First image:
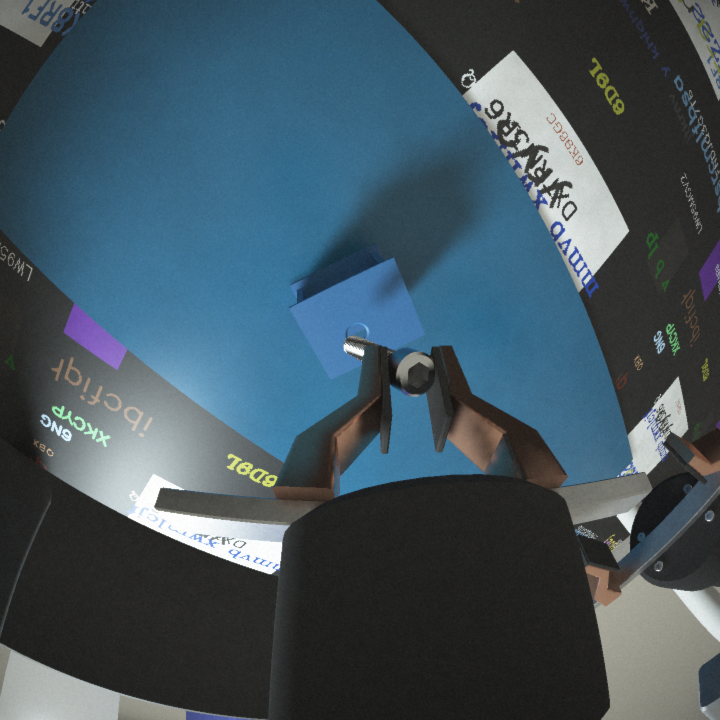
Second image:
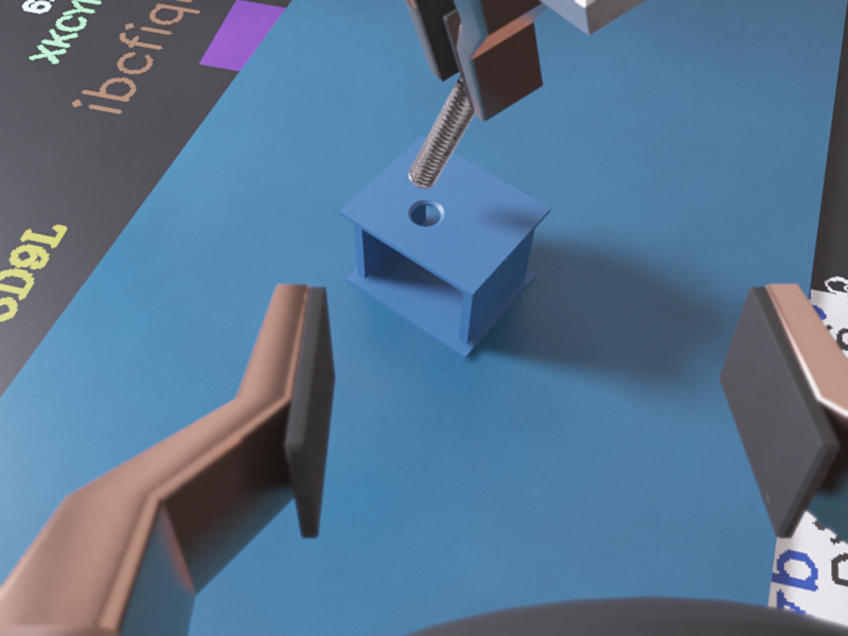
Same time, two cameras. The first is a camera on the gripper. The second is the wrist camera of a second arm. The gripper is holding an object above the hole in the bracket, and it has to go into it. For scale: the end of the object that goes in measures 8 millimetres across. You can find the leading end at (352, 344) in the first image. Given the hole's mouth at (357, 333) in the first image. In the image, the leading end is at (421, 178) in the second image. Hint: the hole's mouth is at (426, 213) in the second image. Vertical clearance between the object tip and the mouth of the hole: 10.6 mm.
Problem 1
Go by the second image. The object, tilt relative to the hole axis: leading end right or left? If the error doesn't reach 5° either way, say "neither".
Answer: Left
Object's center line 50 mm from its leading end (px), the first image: (411, 372)
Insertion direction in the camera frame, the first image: [-0.17, -0.47, 0.87]
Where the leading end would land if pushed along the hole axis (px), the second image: (420, 204)
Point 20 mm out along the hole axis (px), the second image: (428, 163)
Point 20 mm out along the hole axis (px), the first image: (366, 355)
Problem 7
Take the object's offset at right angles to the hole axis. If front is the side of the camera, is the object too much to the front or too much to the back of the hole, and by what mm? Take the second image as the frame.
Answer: Too much to the back, 3.5 mm.
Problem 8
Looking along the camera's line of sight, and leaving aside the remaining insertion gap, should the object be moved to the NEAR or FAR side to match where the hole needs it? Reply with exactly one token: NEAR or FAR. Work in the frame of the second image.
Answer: NEAR
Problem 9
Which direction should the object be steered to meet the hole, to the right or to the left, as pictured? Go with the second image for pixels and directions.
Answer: It should be steered to the right.
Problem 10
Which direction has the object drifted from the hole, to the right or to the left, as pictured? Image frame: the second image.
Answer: It has drifted to the left.
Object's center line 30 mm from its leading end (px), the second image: (463, 103)
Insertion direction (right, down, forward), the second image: [-0.02, 0.55, 0.83]
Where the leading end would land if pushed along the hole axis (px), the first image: (348, 334)
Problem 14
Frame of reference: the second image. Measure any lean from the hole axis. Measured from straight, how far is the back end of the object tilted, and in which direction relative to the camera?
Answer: 2°, toward the camera
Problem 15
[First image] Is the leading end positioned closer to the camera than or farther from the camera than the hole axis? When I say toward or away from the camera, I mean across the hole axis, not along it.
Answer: Closer
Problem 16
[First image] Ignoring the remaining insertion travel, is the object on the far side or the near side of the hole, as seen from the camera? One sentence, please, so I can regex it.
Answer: It is on the near side.
